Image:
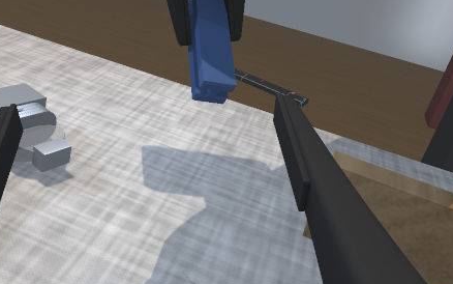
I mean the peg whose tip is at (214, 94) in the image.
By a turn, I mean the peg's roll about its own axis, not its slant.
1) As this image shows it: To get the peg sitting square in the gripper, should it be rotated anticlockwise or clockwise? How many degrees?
15° anticlockwise

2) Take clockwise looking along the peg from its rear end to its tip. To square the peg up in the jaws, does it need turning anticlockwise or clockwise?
clockwise

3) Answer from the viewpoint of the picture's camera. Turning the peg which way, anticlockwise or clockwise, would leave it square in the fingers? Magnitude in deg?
15° anticlockwise
